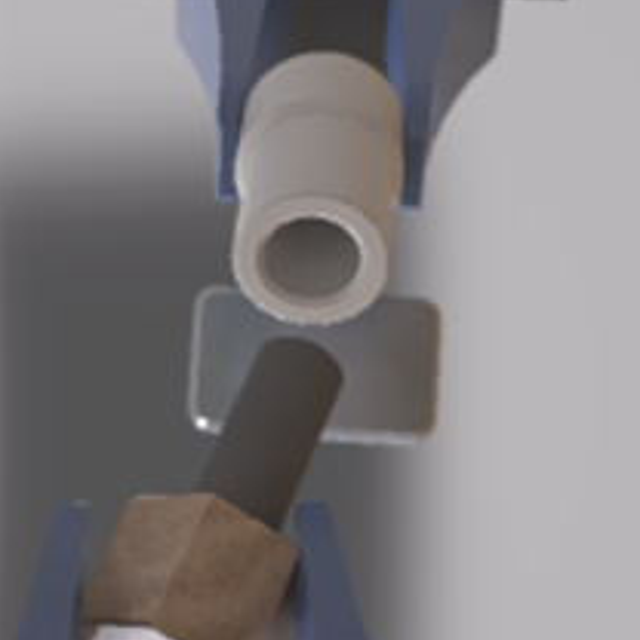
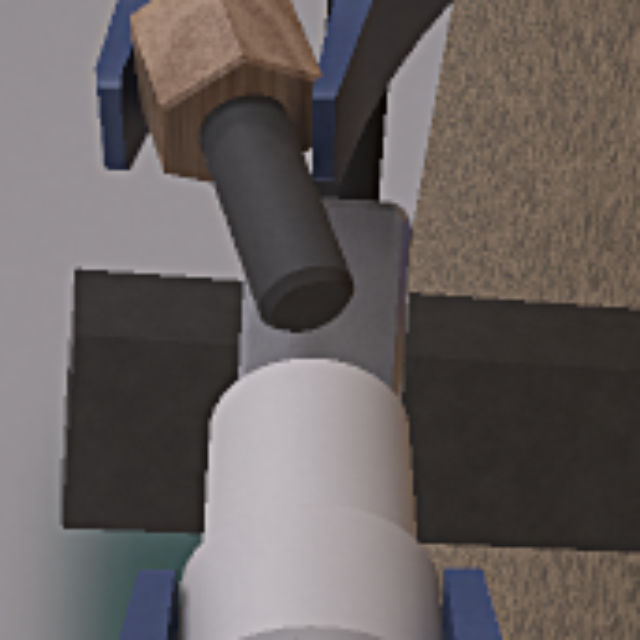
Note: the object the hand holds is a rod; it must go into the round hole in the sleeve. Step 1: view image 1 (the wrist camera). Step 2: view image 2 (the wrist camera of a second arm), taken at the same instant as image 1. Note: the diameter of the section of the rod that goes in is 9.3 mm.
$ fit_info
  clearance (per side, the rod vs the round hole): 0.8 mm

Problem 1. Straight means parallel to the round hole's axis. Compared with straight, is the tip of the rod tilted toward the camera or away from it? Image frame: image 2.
The tip is tilted 15° away from the camera.
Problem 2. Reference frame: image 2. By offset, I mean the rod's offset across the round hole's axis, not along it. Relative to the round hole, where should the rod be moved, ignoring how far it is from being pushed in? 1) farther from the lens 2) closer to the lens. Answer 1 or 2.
1
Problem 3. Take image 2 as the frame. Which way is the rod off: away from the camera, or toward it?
toward
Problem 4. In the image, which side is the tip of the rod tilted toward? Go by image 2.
Right
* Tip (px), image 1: (304, 360)
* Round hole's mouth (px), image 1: (311, 262)
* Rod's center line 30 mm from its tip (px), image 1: (191, 606)
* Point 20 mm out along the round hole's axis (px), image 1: (301, 374)
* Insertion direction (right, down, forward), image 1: [0.10, -0.62, 0.78]
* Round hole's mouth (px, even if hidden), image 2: (309, 432)
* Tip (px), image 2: (309, 307)
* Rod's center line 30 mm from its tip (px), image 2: (226, 81)
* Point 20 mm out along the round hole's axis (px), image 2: (308, 293)
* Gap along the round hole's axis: 15 mm
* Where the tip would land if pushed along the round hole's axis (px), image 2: (310, 411)
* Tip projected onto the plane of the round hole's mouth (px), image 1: (310, 280)
